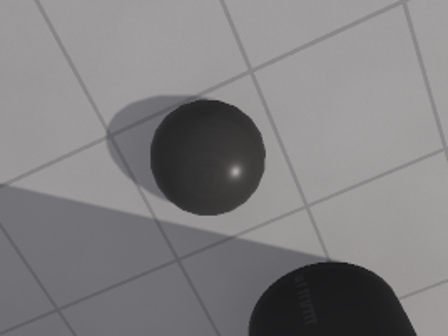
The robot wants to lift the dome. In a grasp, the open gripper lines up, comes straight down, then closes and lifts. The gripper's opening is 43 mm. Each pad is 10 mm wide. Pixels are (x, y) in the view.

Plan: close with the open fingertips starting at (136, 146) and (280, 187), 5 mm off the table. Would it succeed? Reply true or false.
true
